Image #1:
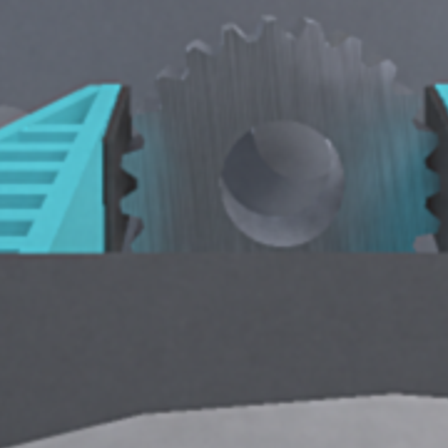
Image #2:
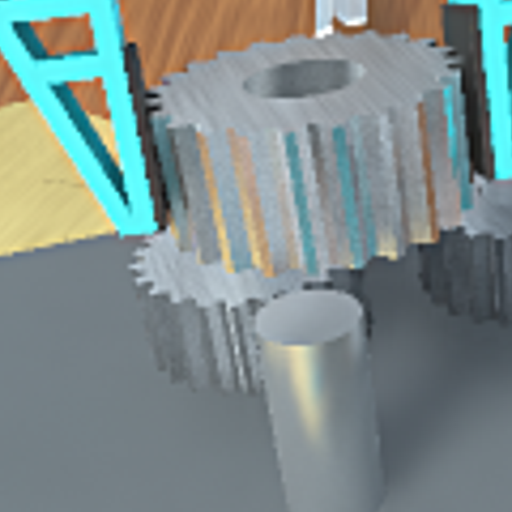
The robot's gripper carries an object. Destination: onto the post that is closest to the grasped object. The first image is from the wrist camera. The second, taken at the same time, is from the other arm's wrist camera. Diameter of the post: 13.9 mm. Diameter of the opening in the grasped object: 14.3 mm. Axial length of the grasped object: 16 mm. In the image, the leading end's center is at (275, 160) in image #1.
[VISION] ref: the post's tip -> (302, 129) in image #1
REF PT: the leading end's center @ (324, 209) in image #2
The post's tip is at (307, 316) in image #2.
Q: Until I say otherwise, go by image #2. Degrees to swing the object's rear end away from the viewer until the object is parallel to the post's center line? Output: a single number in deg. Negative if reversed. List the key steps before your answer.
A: If it were straight, the object would be seen about 65° from end-on
It's seen about 68° from end-on
Its rear end leans 68 - 65 = 3° away from the viewer, so its leading end points toward the viewer
=> -3

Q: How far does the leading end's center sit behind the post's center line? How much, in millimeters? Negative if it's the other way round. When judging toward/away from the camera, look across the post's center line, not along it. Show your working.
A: Leading end at (324, 209), post at (307, 316)
Gap along the axis ≈ 12.9 mm
Pushed straight on, it lands at (337, 299)
Its miss has a component of 13.0 px away from the viewer
Scale that way ≈ 3.87 px/mm
Offset = 13.0 / 3.87 = 3.4 mm
=> +3.4
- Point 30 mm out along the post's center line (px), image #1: (318, 148)
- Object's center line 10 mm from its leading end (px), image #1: (279, 173)
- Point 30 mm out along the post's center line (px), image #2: (271, 89)
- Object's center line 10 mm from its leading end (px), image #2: (312, 131)
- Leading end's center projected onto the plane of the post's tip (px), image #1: (272, 151)
